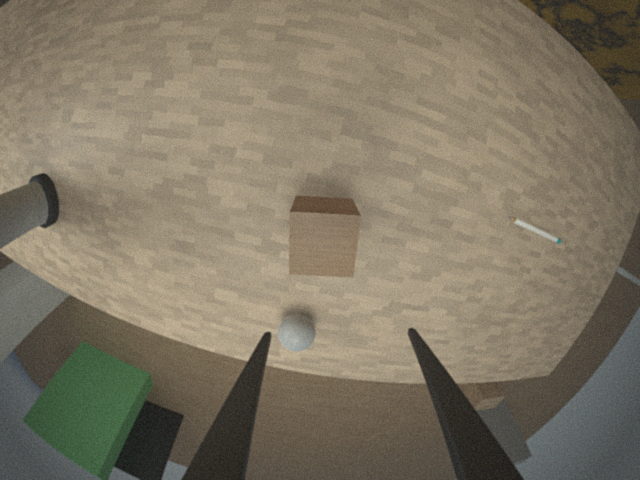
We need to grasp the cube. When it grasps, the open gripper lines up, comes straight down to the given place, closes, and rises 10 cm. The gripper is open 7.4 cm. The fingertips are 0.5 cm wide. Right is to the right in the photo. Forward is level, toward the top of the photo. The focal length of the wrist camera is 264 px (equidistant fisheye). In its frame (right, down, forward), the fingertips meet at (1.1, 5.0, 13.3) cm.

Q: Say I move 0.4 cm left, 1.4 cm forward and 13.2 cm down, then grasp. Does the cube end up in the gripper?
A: Yes

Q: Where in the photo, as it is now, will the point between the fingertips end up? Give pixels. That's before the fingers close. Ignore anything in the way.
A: (327, 225)

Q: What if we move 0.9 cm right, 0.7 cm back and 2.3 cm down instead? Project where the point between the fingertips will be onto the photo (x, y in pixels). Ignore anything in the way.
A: (351, 317)

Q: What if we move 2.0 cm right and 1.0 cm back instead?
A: (376, 346)

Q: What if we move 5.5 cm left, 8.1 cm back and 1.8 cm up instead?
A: (256, 428)

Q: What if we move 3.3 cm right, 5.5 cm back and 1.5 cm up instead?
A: (389, 406)

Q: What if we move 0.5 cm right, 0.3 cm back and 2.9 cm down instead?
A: (346, 306)

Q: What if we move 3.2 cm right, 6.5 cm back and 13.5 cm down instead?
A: (359, 293)

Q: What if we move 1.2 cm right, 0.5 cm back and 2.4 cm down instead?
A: (357, 313)

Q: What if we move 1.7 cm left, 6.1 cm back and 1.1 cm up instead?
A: (310, 410)
